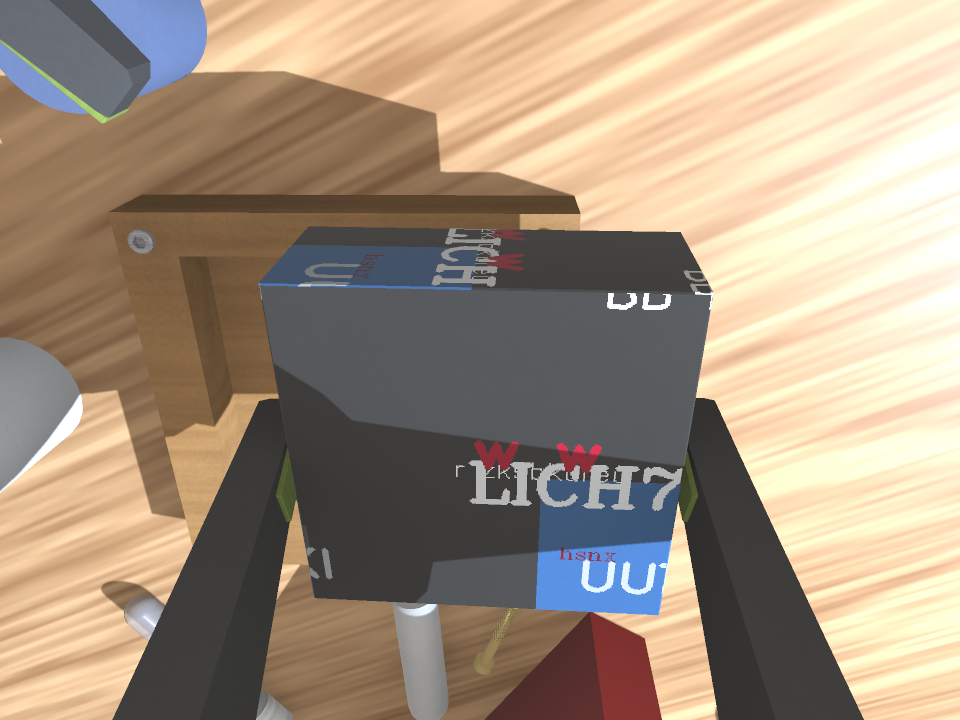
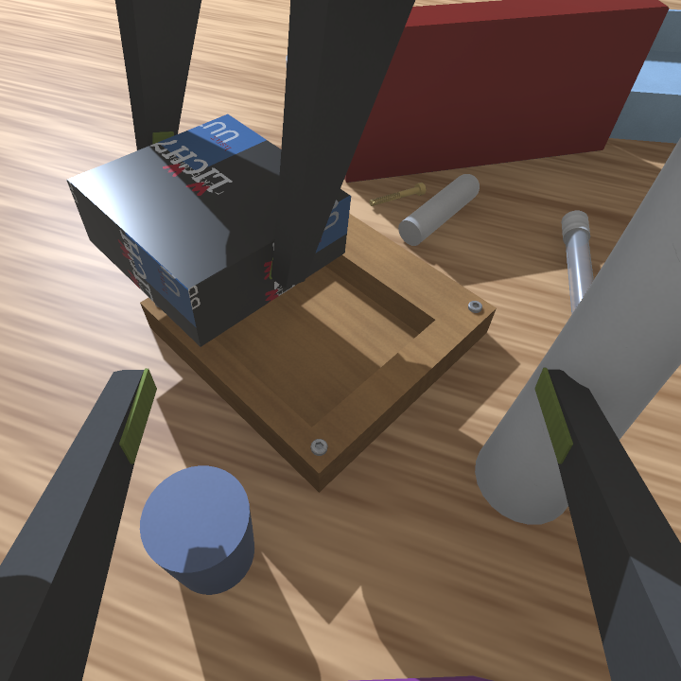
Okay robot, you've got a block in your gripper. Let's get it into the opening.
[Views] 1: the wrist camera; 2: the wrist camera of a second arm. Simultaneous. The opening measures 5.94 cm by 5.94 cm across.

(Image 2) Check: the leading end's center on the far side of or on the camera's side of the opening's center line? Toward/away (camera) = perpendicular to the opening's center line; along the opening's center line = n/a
Far side
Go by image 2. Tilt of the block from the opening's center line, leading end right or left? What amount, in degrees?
3 deg left
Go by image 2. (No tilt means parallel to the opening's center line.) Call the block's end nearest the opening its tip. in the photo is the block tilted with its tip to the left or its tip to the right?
left
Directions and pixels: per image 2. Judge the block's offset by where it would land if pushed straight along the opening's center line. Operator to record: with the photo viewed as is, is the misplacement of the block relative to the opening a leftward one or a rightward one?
Leftward
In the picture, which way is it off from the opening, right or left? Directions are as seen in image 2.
left
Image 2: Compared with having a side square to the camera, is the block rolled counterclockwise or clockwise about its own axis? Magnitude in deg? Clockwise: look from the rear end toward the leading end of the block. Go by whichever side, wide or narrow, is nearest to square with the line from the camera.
33 deg counterclockwise
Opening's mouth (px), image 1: [343, 390]
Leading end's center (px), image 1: [491, 387]
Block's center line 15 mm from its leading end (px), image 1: [486, 436]
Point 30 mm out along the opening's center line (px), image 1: [307, 475]
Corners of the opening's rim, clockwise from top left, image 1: [178, 256], [482, 258], [483, 504], [230, 499]
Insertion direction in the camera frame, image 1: [0.04, -0.46, 0.89]
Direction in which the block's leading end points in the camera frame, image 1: [0.07, -0.49, 0.87]
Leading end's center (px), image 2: [219, 247]
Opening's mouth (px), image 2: [314, 318]
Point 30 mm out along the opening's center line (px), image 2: [313, 254]
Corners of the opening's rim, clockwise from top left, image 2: [191, 317], [316, 237], [435, 319], [311, 427]
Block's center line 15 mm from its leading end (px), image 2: [214, 210]
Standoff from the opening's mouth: 19.7 mm
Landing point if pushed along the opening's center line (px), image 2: [227, 288]
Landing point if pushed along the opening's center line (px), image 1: [493, 339]
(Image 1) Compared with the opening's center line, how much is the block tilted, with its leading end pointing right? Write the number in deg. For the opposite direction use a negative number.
1
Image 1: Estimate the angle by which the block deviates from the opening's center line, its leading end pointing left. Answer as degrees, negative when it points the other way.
-1
